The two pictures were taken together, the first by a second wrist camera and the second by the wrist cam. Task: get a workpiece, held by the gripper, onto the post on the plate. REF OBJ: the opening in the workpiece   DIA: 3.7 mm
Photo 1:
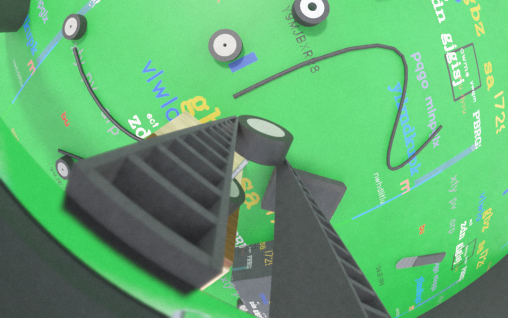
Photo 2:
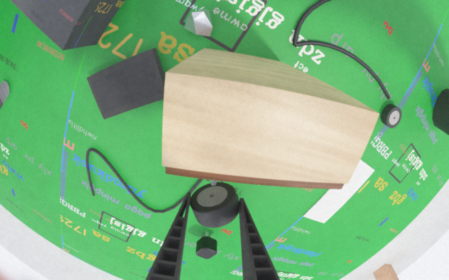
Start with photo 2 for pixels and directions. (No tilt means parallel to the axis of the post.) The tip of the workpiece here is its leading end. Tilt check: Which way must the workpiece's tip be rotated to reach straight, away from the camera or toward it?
The tip must be rotated 2.1° toward the camera.
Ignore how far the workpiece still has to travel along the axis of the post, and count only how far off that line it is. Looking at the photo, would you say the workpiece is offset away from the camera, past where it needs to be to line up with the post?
No
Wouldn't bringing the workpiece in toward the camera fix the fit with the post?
No
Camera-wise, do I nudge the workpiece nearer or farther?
farther
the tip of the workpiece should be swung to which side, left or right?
right
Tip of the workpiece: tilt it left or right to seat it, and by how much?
Right by 21.9°
